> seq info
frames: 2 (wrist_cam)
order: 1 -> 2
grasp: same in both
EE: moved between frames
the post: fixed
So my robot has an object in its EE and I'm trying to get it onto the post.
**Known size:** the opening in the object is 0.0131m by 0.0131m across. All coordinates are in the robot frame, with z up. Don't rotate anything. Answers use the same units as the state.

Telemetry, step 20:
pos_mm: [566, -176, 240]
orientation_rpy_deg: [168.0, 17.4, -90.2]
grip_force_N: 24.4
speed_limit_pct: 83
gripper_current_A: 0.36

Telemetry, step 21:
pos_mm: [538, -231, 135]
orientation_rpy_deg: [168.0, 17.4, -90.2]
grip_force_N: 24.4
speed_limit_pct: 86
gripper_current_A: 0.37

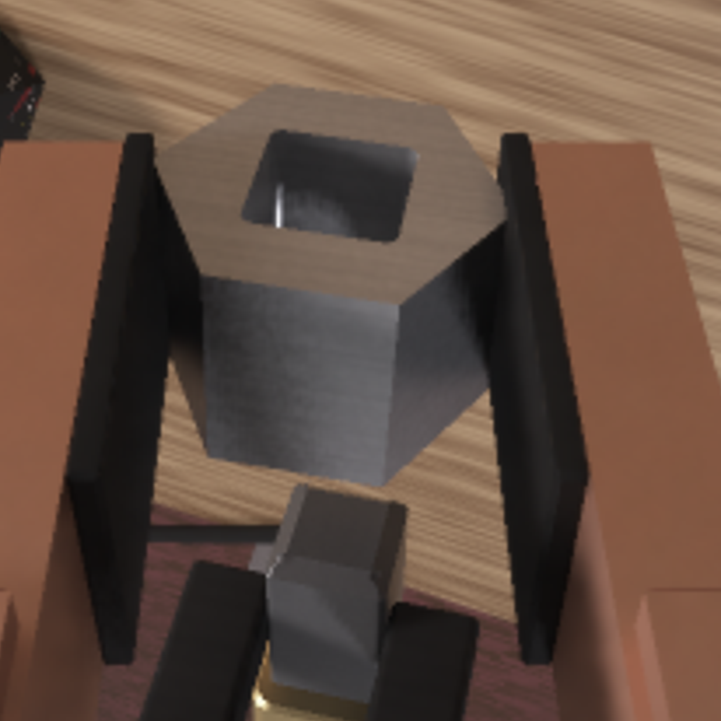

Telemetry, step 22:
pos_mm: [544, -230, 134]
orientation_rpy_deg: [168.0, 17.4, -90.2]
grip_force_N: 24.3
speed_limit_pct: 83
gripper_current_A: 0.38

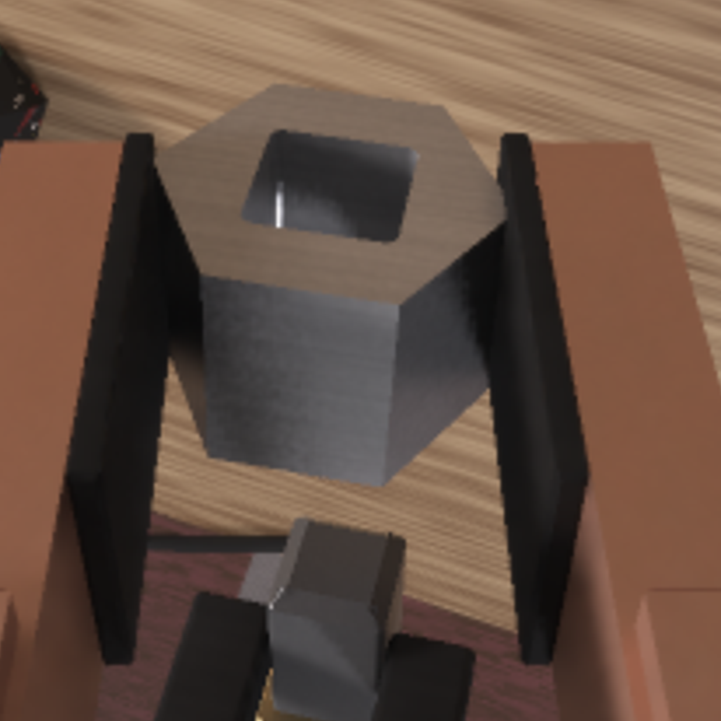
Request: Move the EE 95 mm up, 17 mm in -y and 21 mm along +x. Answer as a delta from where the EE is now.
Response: [21, -17, 95]
